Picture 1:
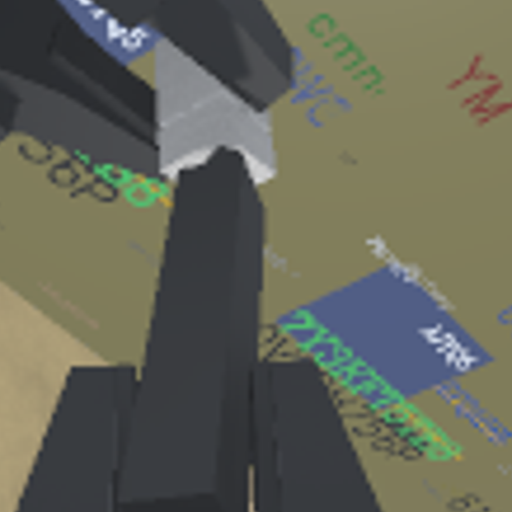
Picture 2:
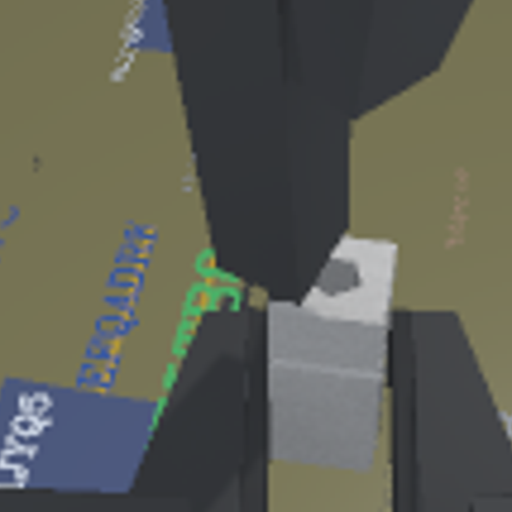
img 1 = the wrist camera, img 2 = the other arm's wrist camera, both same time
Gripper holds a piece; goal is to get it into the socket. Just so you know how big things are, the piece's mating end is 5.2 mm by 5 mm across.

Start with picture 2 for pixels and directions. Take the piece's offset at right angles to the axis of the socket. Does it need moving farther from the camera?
Yes.
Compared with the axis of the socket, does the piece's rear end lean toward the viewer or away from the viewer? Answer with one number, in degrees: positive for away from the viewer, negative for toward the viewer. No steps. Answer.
-14
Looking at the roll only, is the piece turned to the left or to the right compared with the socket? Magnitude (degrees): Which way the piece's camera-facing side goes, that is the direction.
Hard to tell from this view: somewhere between 25° left and 4° right. I'd look again from closer, or from another side.
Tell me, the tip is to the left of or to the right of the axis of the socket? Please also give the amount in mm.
left, 4.4 mm
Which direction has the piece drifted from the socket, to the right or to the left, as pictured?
It has drifted to the left.
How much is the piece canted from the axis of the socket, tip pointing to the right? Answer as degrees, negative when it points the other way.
3
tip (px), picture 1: (225, 160)
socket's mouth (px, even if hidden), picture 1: (218, 172)
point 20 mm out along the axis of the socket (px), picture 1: (228, 302)
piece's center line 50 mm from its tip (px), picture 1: (188, 487)
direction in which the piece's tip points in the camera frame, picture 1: [0.10, -0.56, 0.82]
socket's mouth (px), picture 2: (334, 275)
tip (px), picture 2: (286, 280)
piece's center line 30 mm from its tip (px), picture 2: (267, 67)
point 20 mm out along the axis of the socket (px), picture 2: (342, 108)
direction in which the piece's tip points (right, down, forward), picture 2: [0.00, 0.70, 0.71]
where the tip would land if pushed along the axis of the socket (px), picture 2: (286, 298)
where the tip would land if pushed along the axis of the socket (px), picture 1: (224, 146)
